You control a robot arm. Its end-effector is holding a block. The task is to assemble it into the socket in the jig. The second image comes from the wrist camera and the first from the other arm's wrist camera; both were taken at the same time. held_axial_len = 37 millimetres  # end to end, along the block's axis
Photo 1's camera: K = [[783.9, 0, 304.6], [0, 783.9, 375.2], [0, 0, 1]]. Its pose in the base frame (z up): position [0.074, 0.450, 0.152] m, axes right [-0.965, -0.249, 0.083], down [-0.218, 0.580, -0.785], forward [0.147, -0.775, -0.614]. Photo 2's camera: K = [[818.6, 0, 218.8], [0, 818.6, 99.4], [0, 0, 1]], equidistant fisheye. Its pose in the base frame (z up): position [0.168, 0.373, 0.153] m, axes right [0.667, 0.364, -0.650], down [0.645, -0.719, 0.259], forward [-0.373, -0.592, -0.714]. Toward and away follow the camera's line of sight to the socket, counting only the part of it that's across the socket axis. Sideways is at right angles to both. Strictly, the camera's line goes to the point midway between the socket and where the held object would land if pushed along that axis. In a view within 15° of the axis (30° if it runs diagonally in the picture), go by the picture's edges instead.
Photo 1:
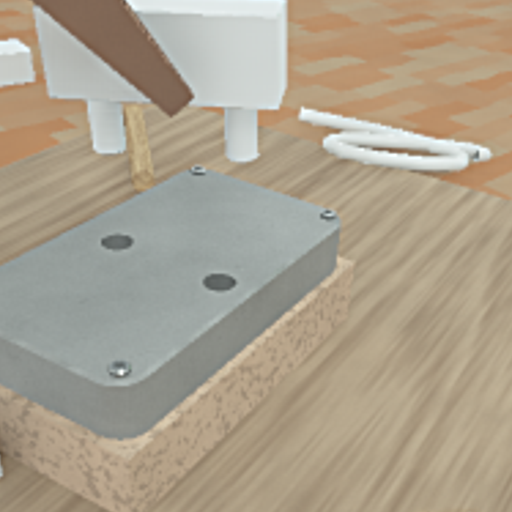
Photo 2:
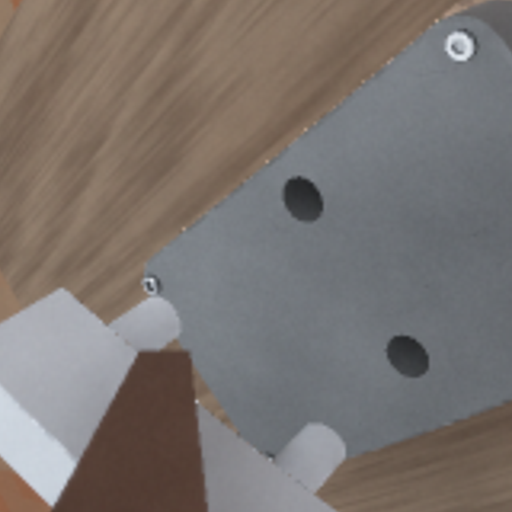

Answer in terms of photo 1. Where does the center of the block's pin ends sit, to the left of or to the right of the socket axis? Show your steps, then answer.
Leading end at (175, 153), socket at (167, 261)
Gap along the axis ≈ 28.3 mm
Pushed straight in, it lands at (177, 247)
Its miss has a component of 10.9 px to the right
Scale that way ≈ 3.58 px/mm
Offset = 10.9 / 3.58 = 3.0 mm
So: right
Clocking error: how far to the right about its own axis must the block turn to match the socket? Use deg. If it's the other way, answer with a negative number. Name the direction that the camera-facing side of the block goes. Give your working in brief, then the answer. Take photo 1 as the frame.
Across its leading end, its midline runs from (95, 148) to (257, 157)
Matched to the socket, that would run from (112, 136) to (244, 171)
So it's rolled about 25° to the right
So: -25
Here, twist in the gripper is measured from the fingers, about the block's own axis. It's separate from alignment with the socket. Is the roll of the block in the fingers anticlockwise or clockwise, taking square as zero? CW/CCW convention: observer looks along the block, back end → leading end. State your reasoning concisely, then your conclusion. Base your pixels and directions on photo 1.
Across its leading end, its midline runs from (95, 148) to (257, 157)
Square in the fingers, that would run from (91, 160) to (256, 146)
So it's rolled about 21° clockwise
So: clockwise
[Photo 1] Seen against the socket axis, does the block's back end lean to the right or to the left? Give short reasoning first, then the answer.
Leading end at (175, 153)
30 mm back along its center line: (165, 34)
If it were straight, that would be at (173, 34)
The difference has a component of 8.2 px to the left
At about 4.2 px/mm, that's 8.2 / 4.2 = 2.0 mm
Its back end leans asin(2.0 / 30) = 4° that way, so its leading end points to the right
So: left
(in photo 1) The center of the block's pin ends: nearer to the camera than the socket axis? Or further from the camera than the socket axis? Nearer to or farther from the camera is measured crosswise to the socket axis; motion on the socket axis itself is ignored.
further
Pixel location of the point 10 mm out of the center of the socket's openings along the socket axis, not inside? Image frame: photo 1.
(166, 229)
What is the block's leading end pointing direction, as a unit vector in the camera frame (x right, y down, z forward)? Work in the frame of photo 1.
[-0.02, 0.79, 0.62]
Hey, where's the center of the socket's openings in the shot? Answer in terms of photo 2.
(355, 278)
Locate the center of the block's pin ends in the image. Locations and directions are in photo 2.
(242, 378)
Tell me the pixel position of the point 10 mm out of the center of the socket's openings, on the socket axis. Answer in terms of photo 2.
(325, 302)
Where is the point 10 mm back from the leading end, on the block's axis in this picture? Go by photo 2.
(205, 409)
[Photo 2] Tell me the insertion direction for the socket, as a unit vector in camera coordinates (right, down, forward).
[0.65, -0.26, 0.71]
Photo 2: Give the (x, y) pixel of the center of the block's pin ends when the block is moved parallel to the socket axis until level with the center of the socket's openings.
(335, 305)
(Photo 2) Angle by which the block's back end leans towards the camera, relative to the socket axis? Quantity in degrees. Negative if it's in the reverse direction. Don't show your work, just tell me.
+2
